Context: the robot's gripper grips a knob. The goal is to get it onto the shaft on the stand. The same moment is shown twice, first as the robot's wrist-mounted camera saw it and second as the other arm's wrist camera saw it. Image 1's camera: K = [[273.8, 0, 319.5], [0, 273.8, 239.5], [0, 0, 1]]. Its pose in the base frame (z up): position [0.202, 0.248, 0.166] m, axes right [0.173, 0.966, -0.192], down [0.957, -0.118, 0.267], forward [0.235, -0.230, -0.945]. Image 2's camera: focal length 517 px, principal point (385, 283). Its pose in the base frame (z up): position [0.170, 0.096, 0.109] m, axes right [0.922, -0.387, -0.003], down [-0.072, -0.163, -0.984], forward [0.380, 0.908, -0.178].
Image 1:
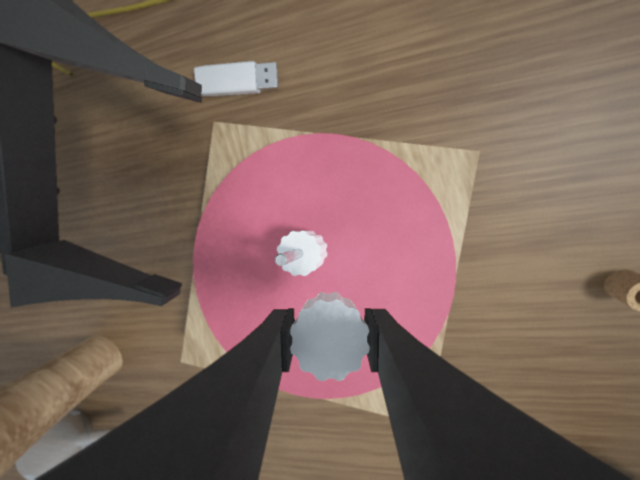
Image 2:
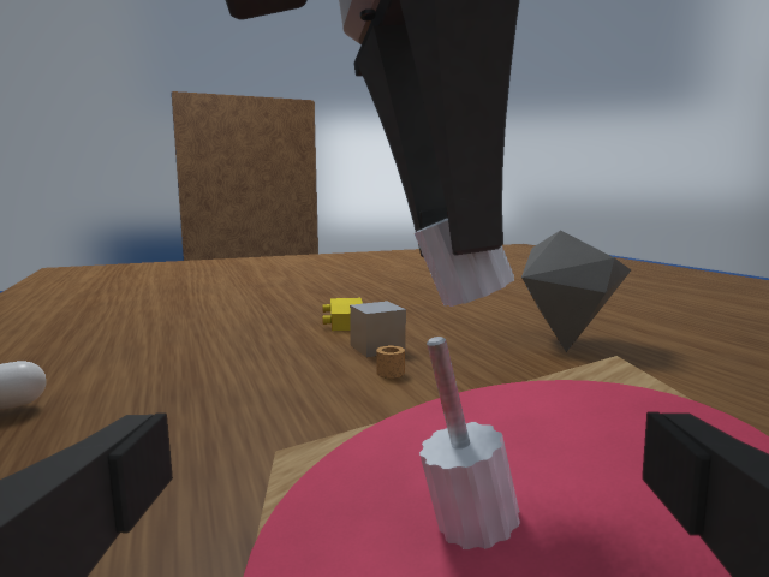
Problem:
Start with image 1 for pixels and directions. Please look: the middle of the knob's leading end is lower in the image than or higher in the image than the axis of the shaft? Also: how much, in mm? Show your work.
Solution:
Leading end at (329, 322), shaft at (280, 259)
Gap along the axis ≈ 3.3 mm
Pushed straight on, it lands at (330, 319)
Its miss has a component of 58.0 px down in the image
Scale that way ≈ 2.62 px/mm
Offset = 58.0 / 2.62 = 22.1 mm
=> Lower, 22.1 mm
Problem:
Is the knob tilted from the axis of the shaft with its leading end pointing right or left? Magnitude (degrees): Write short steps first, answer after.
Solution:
Leading end at (329, 322)
20 mm back along its center line: (329, 336)
If it were straight, that would be at (320, 345)
The difference has a component of 8.6 px right
At about 3.42 px/mm, that's 8.6 / 3.42 = 2.5 mm
Its tail end leans asin(2.5 / 20) = 7° that way, so its leading end points left
=> Left, 7°
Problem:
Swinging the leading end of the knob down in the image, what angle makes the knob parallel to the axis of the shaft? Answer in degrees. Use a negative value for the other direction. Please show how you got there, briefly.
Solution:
Leading end at (329, 322)
20 mm back along its center line: (329, 336)
If it were straight, that would be at (320, 345)
The difference has a component of 8.5 px up in the image
At about 3.4 px/mm, that's 8.5 / 3.4 = 2.5 mm
Its tail end leans asin(2.5 / 20) = 7° that way, so its leading end points down in the image
=> -7
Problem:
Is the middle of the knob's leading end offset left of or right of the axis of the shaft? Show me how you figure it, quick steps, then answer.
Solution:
Leading end at (329, 322), shaft at (280, 259)
Gap along the axis ≈ 3.3 mm
Pushed straight on, it lands at (330, 319)
Its miss has a component of 50.0 px right
Scale that way ≈ 2.59 px/mm
Offset = 50.0 / 2.59 = 19.3 mm
=> Right
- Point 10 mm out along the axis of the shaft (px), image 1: (271, 262)
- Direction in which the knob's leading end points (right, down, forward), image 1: [0.03, 0.09, 1.00]
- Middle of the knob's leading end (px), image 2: (478, 291)
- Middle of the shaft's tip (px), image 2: (435, 339)
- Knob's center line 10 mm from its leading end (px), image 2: (466, 260)
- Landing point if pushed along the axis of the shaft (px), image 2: (481, 301)
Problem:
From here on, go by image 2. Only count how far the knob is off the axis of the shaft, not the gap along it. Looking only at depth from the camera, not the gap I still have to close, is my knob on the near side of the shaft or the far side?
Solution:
It's on the far side.
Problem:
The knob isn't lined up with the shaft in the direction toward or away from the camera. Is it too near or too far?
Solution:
Too far
